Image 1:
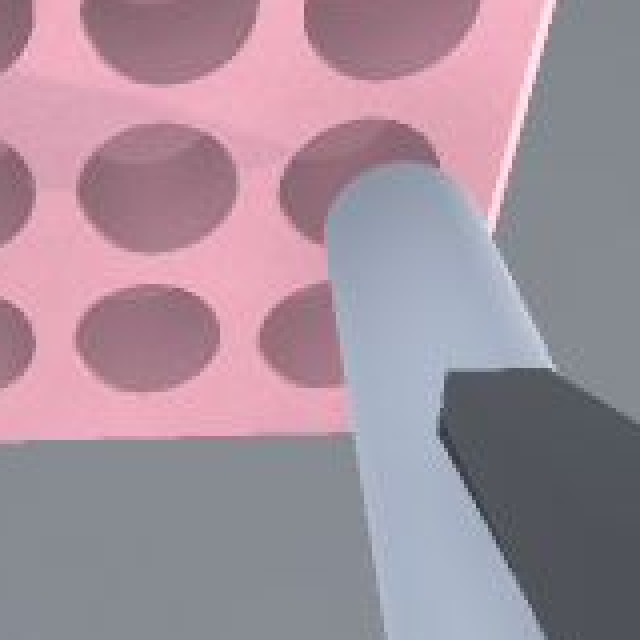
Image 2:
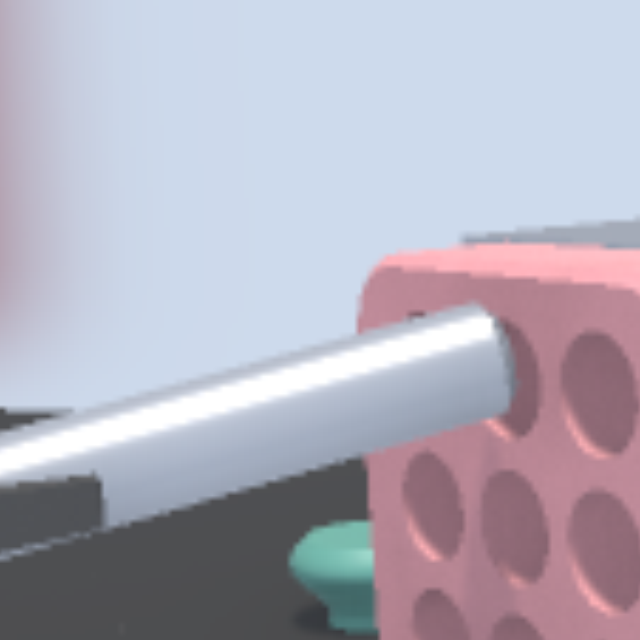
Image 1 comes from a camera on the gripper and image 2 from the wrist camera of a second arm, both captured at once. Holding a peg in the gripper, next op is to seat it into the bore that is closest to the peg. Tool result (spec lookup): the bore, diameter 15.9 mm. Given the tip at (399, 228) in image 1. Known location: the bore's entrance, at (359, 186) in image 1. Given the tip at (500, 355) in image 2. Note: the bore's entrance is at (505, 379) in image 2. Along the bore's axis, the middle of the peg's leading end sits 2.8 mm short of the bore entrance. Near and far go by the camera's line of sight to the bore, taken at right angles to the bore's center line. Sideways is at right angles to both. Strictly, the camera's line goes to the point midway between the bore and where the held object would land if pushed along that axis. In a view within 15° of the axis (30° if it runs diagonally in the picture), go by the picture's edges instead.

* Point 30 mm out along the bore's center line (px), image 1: (442, 404)
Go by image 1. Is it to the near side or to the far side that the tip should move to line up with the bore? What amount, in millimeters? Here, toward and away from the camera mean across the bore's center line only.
Near side, 5 mm
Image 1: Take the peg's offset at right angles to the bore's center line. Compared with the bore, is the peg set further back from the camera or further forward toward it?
Further back
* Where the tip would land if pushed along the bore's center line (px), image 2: (518, 352)
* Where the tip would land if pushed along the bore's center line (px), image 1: (392, 211)
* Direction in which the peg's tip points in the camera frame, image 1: [0.14, -0.37, 0.92]
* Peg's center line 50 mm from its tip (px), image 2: (123, 461)
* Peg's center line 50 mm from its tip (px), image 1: (485, 504)
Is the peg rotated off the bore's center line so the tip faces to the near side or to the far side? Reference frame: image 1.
Far side
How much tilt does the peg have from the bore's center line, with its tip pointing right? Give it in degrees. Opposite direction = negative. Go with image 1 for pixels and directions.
2
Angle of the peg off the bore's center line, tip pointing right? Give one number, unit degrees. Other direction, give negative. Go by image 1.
2
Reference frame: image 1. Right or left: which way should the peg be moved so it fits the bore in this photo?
left
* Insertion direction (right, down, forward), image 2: [0.78, -0.12, 0.62]
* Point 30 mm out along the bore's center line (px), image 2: (304, 410)
